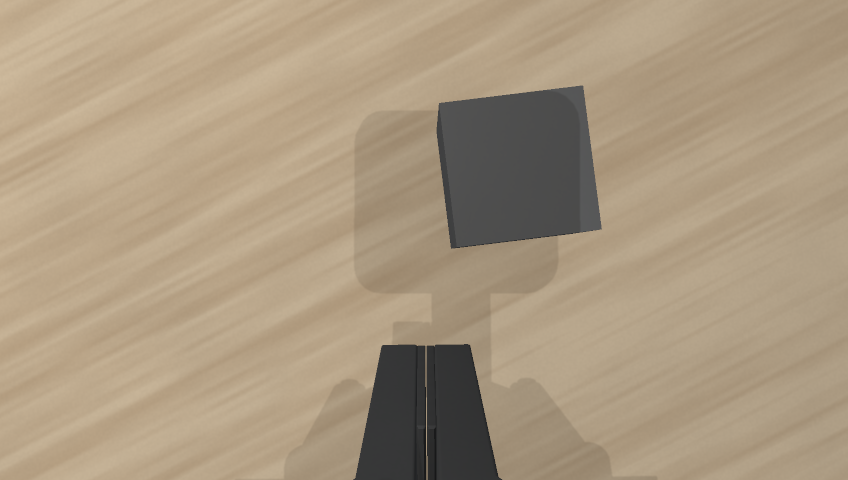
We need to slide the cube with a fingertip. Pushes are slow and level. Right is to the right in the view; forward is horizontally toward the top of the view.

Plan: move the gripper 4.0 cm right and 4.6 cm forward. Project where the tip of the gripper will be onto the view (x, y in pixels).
(608, 164)

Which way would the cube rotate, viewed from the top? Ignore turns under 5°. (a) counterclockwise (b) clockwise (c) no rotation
a
